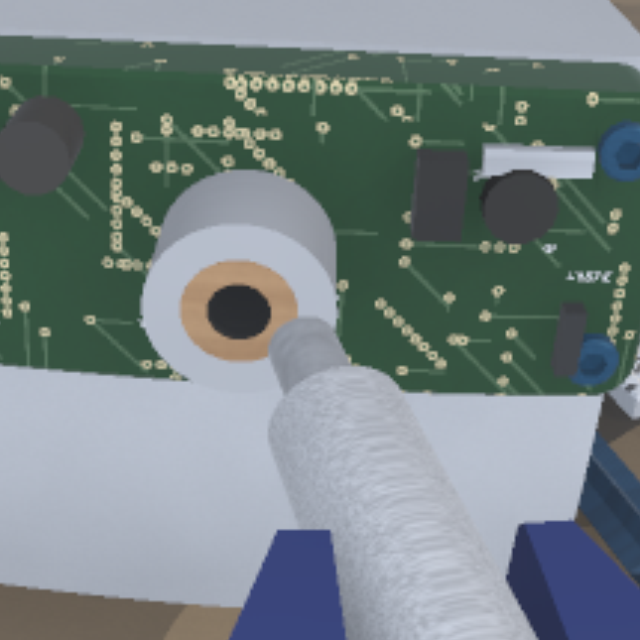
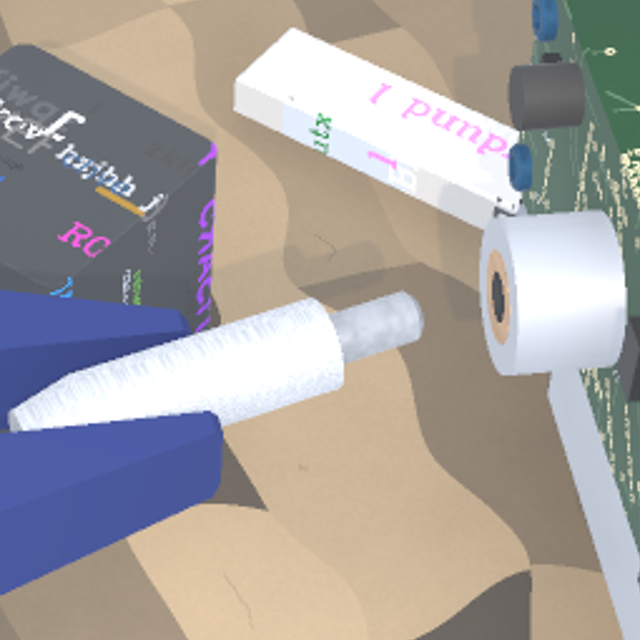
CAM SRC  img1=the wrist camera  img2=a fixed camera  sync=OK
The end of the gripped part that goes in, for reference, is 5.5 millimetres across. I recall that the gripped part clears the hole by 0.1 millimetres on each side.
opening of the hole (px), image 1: [238, 312]
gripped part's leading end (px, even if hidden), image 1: [299, 340]
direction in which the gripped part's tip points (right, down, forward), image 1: [-0.17, -0.33, 0.93]
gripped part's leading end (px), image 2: [415, 313]
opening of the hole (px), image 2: [498, 297]
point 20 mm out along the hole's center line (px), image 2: [320, 311]
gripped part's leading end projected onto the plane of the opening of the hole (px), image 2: [513, 305]
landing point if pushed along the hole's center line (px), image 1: [302, 275]
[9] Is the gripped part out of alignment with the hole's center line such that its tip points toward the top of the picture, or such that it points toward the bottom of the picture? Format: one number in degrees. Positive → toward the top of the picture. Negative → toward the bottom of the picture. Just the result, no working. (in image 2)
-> 12.4
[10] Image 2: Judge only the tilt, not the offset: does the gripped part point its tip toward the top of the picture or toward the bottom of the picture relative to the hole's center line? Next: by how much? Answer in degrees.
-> up, 12.4 degrees
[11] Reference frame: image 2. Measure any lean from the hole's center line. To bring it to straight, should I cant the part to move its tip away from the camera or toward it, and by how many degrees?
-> Tip toward the camera, 9.6°
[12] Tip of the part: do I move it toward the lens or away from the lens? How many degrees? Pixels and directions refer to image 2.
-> Toward the lens, 9.6°
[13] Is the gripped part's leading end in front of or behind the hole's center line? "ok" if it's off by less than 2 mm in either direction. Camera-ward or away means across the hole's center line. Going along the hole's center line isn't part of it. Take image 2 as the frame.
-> in front
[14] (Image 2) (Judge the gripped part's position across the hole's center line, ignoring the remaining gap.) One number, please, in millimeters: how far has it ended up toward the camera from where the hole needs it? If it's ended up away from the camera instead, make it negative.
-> +6.7 mm
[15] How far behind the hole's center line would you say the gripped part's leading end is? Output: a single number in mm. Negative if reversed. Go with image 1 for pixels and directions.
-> -4.2
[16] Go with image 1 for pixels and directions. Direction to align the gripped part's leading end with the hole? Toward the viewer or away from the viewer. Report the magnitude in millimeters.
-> away, 4.2 mm
